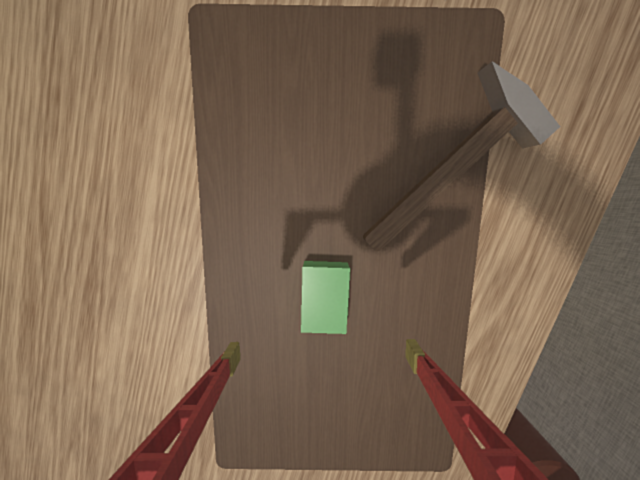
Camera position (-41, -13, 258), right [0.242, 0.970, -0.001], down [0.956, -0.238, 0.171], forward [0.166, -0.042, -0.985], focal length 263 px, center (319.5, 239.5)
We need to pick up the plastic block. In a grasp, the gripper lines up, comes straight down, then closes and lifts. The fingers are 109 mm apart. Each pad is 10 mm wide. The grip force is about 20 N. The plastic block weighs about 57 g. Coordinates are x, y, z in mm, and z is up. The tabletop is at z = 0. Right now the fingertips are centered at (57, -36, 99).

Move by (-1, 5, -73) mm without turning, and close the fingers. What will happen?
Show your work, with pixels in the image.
Open fingertips: (268, 302) and (384, 300)
Their height above the table: 26 mm
Way in: clear.
Between the pads: nothing. They close 4 mm short of it.
Answer: The fingers miss it, and close on air.

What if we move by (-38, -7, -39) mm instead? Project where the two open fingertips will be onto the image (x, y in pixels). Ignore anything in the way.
(232, 280) and (371, 278)

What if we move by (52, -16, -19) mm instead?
(248, 400) and (390, 398)

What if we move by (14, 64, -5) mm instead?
(339, 343) and (500, 341)

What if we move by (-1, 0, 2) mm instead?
(238, 350) and (406, 348)

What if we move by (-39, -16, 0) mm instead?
(198, 302) and (369, 299)

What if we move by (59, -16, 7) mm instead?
(240, 440) and (402, 437)

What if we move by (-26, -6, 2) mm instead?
(218, 318) and (390, 315)

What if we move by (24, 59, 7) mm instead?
(335, 370) and (506, 367)
